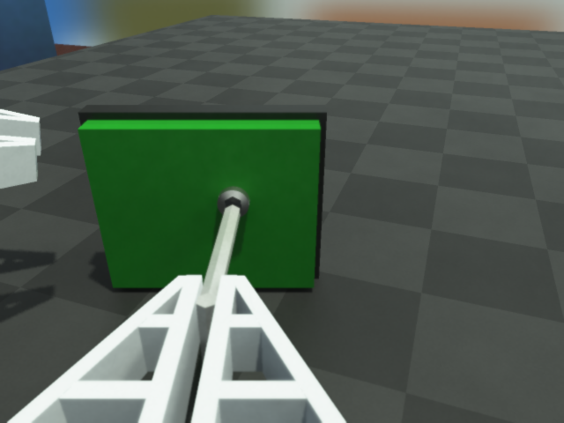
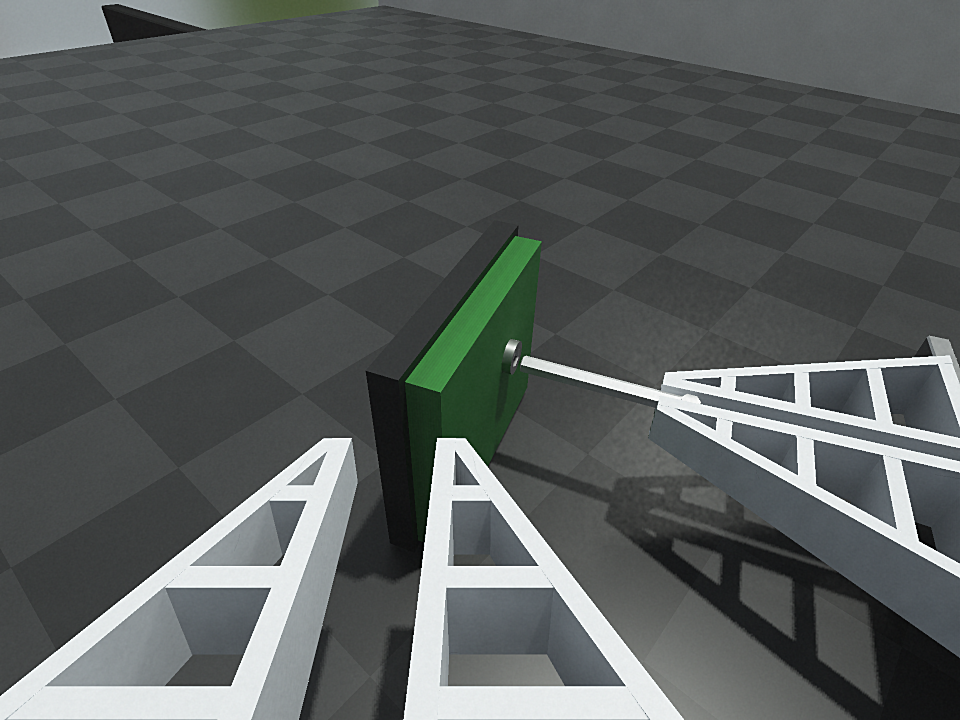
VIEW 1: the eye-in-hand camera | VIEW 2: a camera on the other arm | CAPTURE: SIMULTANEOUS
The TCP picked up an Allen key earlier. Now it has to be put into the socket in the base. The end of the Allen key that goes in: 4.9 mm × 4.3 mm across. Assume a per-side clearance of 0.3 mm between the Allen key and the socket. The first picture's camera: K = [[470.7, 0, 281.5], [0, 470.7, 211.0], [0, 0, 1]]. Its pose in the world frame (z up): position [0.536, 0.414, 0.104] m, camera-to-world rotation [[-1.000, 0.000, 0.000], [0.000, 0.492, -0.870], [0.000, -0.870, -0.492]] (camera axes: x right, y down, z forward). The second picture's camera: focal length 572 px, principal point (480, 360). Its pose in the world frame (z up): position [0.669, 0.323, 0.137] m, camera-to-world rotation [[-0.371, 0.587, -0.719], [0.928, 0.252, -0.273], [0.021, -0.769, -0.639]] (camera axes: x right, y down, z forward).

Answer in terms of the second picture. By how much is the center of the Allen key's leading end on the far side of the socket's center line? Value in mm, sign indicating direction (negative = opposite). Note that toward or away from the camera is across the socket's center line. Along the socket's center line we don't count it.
0.9
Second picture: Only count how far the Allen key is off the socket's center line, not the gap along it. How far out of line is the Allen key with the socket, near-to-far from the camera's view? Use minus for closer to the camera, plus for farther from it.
+0.9 mm
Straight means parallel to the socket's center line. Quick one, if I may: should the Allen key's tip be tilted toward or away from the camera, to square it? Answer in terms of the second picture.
Toward
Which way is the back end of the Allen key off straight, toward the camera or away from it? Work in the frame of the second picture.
Toward the camera, by 2.2°.
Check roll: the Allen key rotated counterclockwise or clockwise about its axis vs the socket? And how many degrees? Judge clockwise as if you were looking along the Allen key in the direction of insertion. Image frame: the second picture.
0.0°
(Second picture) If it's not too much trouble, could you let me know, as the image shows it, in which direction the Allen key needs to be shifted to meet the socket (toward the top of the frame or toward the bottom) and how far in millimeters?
Toward the top of the frame, 1.0 mm
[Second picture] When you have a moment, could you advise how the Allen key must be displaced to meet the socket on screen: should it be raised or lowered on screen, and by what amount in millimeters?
Raised, 1.0 mm
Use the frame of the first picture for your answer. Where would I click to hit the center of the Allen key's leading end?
(232, 211)
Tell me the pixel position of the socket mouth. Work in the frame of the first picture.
(233, 204)
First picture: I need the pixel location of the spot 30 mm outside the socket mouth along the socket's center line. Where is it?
(222, 263)
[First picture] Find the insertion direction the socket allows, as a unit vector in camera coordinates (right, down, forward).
[0.00, -0.49, 0.87]
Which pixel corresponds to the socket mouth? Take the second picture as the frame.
(516, 357)
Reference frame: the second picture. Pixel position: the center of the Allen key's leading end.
(522, 363)
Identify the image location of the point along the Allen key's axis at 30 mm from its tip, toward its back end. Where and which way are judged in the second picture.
(630, 391)
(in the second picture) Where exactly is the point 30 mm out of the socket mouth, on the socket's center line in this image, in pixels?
(624, 386)
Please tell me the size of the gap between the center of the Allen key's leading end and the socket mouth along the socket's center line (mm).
1.9 mm
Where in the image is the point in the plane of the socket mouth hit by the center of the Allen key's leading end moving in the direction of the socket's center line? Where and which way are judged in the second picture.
(516, 361)
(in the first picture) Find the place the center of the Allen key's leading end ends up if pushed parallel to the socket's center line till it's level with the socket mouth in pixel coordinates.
(233, 208)
